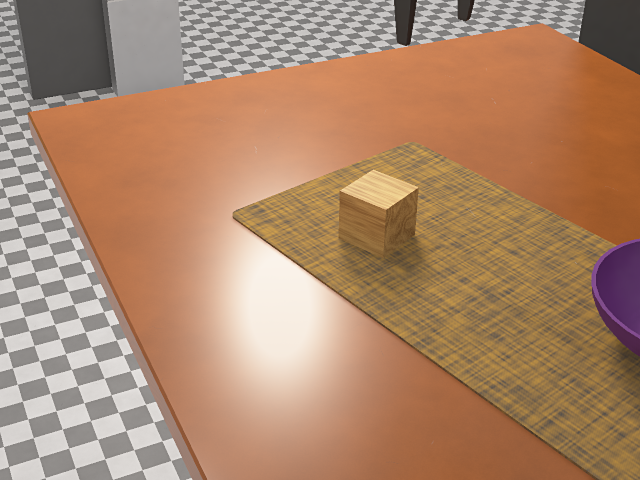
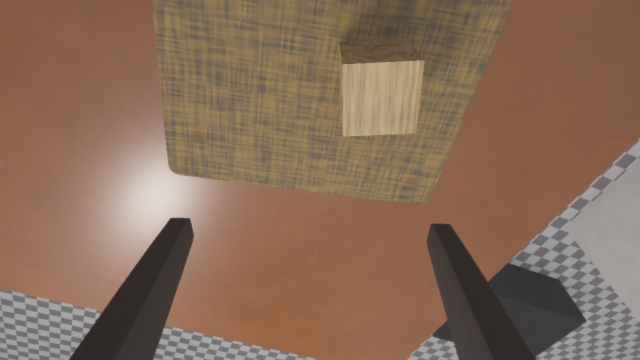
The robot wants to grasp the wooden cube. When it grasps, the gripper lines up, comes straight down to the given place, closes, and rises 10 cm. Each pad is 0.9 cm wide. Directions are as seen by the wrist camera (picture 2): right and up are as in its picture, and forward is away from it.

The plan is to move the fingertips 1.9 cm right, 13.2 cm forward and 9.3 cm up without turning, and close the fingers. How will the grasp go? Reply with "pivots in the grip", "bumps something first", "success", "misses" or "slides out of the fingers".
bumps something first

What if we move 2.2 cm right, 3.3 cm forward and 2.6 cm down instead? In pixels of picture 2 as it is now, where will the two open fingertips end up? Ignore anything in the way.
[282, 285] and [462, 289]

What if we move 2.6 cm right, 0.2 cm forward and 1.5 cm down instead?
[285, 277] and [515, 282]

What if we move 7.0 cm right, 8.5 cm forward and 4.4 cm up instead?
[384, 120] and [514, 123]

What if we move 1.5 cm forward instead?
[208, 220] and [414, 225]

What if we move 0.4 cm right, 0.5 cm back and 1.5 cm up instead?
[201, 172] and [448, 178]

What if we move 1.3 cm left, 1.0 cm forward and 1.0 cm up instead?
[161, 192] and [377, 197]

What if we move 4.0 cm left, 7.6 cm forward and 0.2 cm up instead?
[166, 202] and [303, 205]
